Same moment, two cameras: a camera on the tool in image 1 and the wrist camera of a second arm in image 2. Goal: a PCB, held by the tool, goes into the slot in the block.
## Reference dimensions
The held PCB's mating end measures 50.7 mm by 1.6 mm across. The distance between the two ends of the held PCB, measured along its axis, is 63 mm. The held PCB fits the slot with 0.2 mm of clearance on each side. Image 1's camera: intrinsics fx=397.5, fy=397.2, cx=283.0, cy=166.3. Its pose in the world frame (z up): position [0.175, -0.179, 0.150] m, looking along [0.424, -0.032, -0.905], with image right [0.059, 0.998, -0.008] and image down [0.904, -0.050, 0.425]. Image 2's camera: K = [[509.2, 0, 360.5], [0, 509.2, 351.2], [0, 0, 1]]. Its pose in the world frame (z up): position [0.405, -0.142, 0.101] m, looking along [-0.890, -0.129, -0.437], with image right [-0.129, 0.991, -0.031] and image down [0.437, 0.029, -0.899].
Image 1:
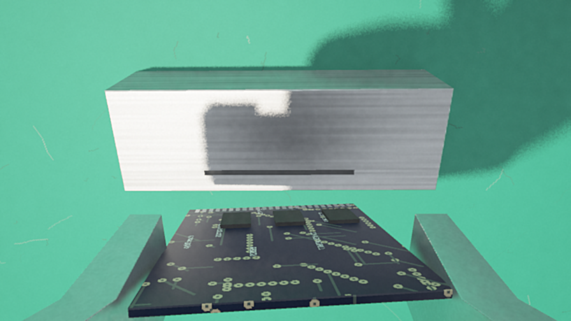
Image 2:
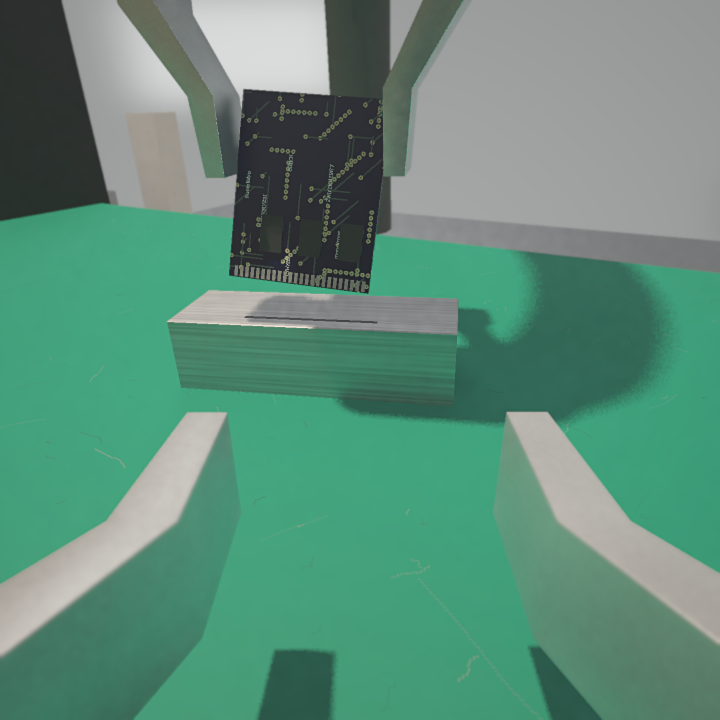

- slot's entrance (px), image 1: (279, 172)
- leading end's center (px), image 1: (272, 208)
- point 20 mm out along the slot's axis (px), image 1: (277, 202)
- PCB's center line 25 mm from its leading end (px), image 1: (278, 232)
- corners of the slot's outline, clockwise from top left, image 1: (204, 170), (353, 169), (353, 174), (205, 175)
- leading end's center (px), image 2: (297, 284)
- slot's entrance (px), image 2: (309, 319)
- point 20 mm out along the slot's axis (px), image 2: (305, 267)
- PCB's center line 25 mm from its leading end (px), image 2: (304, 211)
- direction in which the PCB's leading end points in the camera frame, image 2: [-0.12, 0.98, 0.16]
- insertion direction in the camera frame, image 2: [0.03, 0.90, 0.44]
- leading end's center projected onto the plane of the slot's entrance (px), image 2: (301, 324)
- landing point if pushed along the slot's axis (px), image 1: (274, 185)
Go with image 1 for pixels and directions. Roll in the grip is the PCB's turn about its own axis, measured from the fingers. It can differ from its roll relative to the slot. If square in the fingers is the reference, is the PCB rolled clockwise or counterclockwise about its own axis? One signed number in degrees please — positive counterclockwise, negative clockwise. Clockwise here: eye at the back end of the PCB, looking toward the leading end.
1
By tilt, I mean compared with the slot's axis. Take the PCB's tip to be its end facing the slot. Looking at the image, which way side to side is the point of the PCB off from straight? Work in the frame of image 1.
Left
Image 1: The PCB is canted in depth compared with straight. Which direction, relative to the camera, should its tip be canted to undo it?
Toward the camera
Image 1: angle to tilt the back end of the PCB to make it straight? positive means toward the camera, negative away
-18°
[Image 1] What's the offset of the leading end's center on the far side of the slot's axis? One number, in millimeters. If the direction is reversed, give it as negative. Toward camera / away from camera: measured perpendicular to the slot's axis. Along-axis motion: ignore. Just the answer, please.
5
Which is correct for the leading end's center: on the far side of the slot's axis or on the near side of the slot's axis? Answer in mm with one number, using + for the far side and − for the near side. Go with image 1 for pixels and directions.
5
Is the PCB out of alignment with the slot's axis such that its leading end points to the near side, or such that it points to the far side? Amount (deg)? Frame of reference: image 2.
15° to the near side
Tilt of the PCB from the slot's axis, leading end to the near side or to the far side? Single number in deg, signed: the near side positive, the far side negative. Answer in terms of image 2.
15
